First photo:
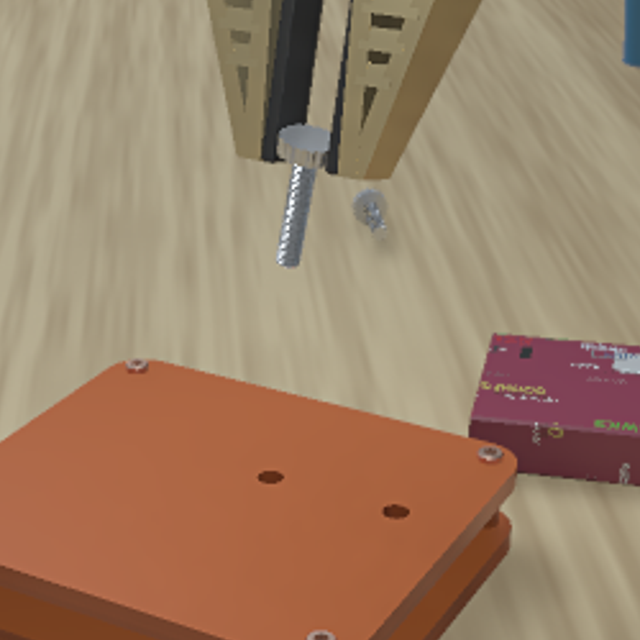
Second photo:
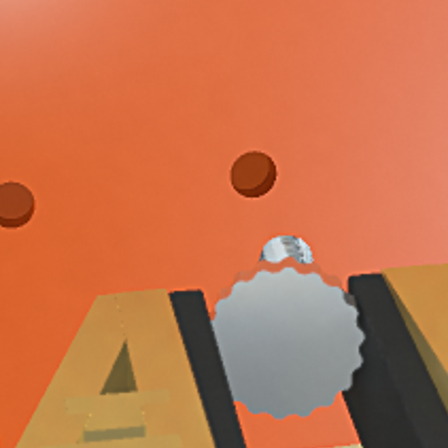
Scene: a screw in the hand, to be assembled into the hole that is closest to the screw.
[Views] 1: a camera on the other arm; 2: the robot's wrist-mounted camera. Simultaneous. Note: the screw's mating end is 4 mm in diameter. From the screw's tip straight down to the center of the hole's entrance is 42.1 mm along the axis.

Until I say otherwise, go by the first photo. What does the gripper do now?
Swing the screw's tail end 9° to the left and 7° further from the camera, pivoting on its tip. Shift the screw 0.3 cm to the left and 0.4 cm further from the camera. Then slide it straight in.

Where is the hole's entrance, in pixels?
(270, 477)

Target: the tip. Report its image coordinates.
(287, 262)

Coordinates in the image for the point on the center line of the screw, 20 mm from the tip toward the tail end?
(308, 147)

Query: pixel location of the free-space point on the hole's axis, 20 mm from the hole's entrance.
(270, 375)

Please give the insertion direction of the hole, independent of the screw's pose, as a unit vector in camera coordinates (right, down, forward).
[0.01, 0.85, 0.52]

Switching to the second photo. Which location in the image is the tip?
(285, 260)

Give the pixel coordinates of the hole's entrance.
(253, 174)

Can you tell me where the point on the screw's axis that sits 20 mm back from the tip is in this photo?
(283, 337)

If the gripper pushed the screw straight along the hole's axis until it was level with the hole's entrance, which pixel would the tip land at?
(206, 156)

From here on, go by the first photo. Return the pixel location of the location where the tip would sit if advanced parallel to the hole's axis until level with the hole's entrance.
(286, 489)

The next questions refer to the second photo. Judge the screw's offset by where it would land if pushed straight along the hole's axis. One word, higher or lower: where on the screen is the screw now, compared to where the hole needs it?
higher

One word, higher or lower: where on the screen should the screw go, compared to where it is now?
lower
